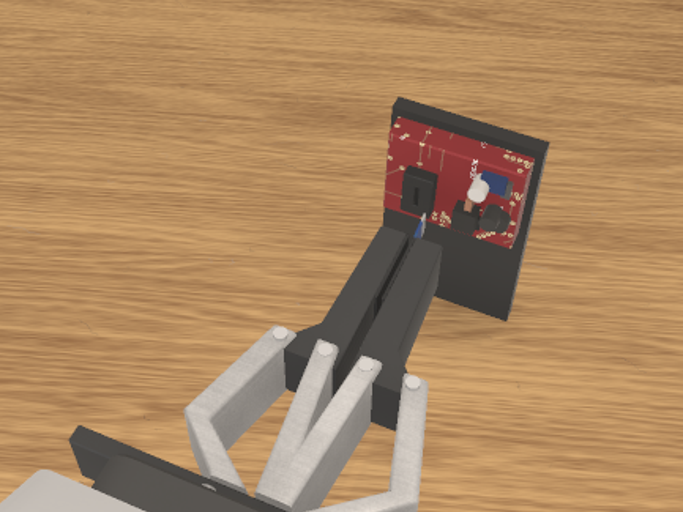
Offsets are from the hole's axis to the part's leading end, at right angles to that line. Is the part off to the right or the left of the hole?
It's off to the right.

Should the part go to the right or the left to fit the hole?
It should go to the left.

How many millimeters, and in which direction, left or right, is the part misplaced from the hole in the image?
6.8 mm, right
